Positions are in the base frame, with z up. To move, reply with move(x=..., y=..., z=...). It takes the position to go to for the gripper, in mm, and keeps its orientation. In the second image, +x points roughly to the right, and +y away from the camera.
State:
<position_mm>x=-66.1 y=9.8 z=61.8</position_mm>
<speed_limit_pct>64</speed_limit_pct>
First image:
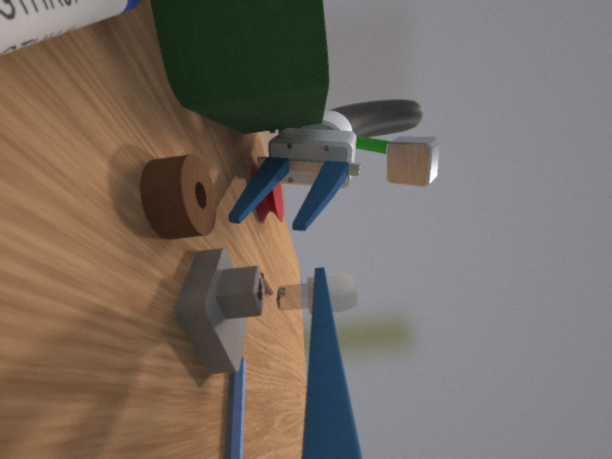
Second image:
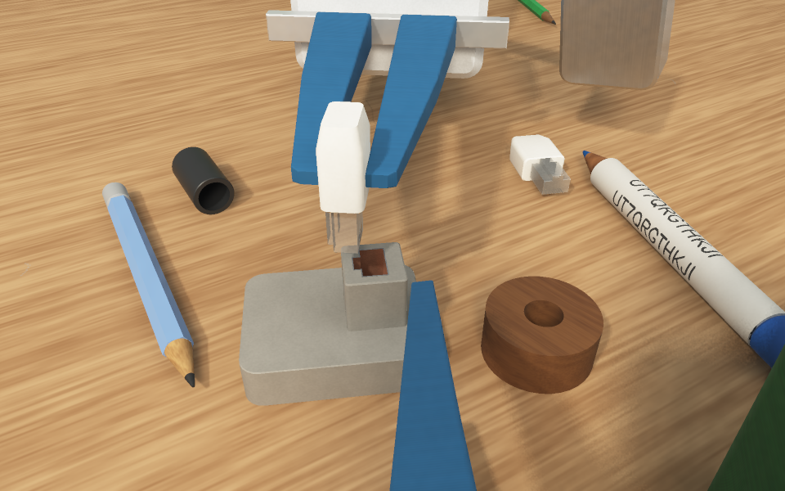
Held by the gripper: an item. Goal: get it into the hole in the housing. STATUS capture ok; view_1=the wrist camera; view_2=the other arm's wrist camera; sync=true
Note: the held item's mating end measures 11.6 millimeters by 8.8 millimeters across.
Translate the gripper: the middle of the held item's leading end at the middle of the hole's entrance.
move(x=-59.5, y=9.4, z=53.8)
